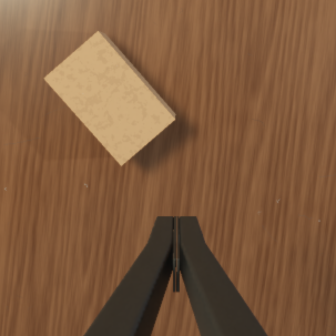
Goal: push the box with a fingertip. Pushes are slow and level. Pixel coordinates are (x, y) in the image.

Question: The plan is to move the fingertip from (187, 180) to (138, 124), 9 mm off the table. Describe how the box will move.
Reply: It slides along with almost no turn.
